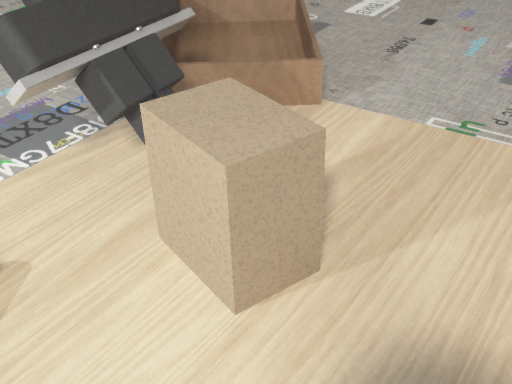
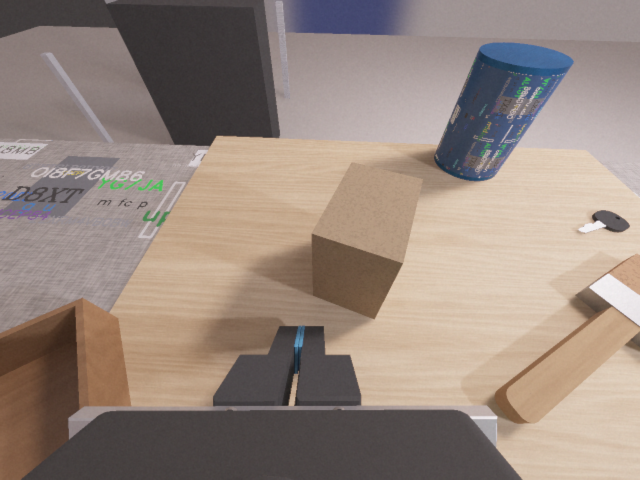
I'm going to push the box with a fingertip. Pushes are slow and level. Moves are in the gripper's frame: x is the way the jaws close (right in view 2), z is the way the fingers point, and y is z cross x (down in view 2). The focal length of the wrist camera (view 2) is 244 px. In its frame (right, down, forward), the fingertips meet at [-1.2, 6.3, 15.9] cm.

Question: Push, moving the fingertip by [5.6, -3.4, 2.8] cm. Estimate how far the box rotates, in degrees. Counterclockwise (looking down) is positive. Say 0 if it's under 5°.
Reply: 30
